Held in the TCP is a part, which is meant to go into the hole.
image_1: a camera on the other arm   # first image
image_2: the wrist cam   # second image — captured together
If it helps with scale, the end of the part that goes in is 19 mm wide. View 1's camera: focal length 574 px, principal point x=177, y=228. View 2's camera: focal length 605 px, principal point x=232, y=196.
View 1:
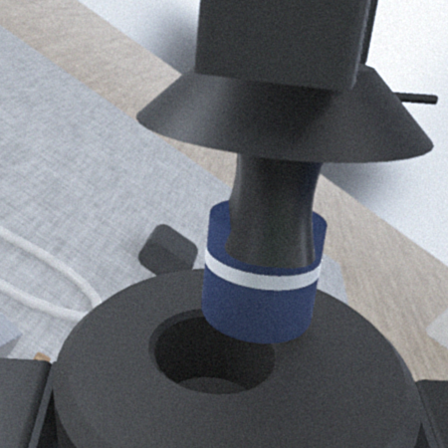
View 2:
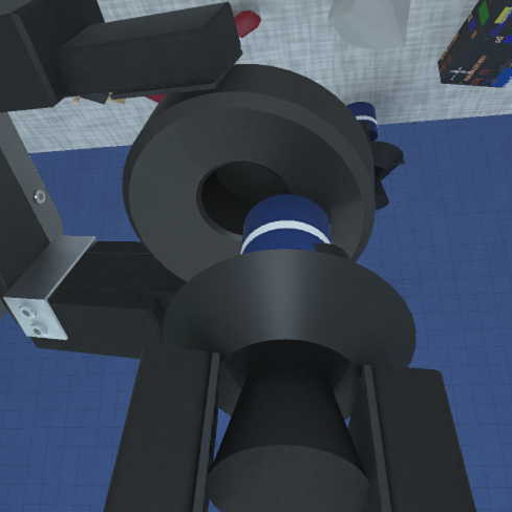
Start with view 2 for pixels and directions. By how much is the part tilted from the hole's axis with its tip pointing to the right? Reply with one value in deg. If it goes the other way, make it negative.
-6
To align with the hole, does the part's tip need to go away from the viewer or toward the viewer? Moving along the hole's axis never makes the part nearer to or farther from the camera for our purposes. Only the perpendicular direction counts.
toward
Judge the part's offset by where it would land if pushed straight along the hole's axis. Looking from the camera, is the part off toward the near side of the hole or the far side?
Far side
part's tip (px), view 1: x=255, y=314
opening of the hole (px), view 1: x=214, y=346
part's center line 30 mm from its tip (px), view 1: x=277, y=145
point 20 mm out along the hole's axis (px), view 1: x=222, y=238
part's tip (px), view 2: x=286, y=227
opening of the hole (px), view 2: x=244, y=203
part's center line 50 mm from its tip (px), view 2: x=287, y=430
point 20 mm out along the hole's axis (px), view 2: x=228, y=262
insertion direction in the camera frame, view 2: [0.17, -0.56, 0.81]
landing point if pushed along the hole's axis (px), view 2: x=287, y=224
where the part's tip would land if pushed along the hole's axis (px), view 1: x=254, y=319
